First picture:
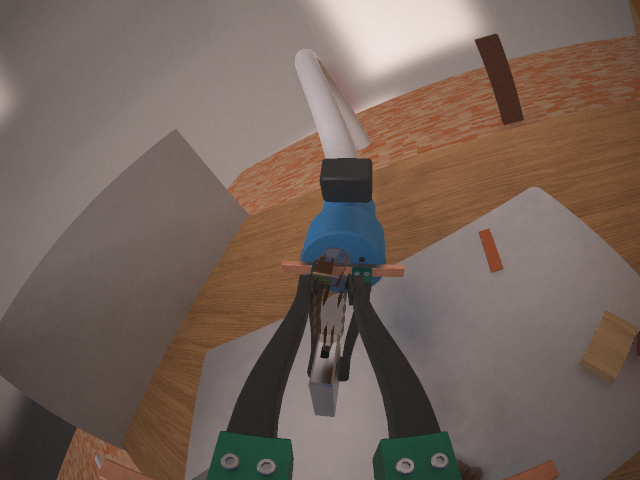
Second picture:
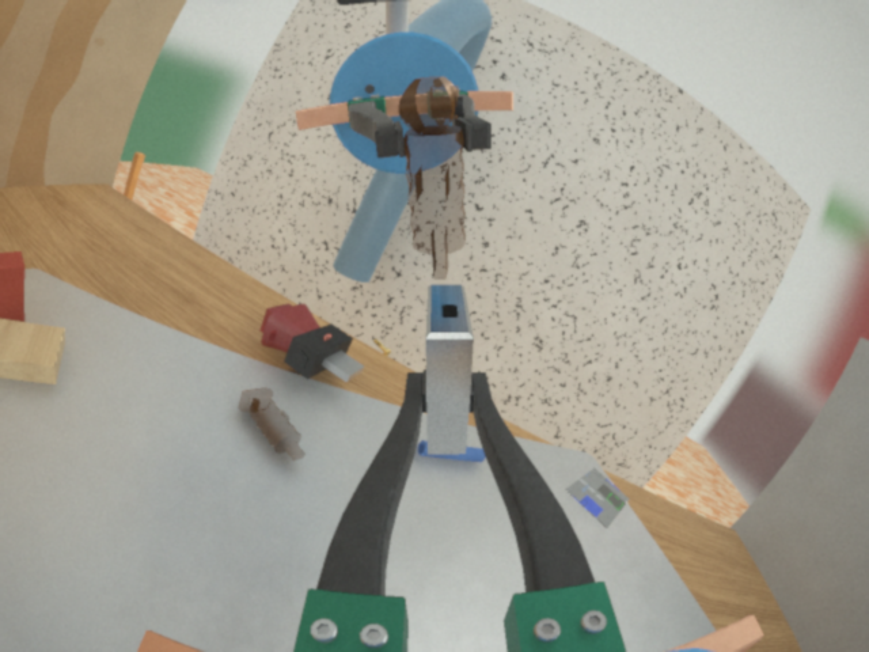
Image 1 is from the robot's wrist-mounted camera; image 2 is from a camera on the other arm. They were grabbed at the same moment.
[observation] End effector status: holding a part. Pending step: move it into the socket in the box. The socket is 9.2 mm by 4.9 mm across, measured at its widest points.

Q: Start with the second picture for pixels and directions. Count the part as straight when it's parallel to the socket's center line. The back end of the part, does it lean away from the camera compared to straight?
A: No
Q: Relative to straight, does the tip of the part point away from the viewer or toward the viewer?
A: away
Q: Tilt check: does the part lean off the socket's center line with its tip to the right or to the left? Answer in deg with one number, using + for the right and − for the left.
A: 3
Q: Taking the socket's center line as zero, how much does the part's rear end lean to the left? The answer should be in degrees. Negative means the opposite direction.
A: 3
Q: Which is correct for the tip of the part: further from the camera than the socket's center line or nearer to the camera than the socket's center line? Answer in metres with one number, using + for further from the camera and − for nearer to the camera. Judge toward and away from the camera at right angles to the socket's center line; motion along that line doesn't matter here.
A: 0.0036
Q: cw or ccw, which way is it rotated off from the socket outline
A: cw
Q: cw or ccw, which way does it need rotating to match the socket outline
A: ccw
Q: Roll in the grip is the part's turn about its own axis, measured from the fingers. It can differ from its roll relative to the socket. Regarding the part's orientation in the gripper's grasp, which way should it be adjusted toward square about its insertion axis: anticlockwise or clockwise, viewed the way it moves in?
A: Anticlockwise
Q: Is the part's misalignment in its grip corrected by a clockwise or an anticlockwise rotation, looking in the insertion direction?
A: Anticlockwise
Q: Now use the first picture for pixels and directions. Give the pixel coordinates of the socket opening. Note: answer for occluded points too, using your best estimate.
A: (325, 351)
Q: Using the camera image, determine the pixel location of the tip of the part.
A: (328, 346)
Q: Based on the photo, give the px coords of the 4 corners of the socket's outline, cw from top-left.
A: (322, 345), (330, 345), (328, 358), (319, 358)
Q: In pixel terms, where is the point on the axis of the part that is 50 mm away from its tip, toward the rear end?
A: (331, 266)
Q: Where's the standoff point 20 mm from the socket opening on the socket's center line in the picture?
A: (323, 330)
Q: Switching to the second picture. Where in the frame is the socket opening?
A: (449, 311)
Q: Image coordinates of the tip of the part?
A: (441, 273)
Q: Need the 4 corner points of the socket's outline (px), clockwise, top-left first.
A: (441, 304), (457, 304), (458, 318), (442, 318)
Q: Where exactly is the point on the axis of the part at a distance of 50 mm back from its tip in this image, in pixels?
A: (431, 103)
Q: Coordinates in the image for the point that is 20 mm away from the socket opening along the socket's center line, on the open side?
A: (451, 248)
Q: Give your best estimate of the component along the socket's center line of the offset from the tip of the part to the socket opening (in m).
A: 0.0109 m
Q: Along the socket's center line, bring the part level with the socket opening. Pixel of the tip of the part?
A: (441, 305)
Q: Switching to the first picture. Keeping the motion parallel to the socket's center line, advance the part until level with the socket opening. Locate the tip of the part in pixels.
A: (328, 357)
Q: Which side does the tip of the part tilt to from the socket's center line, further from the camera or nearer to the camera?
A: Nearer
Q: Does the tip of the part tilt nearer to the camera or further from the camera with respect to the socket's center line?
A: Nearer
